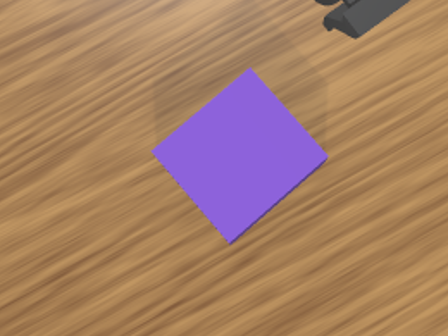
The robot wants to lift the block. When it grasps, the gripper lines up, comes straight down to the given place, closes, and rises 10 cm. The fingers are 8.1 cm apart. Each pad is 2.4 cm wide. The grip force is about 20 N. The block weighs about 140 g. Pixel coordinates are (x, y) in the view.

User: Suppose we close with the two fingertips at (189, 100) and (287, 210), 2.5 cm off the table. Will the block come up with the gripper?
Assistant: Yes.
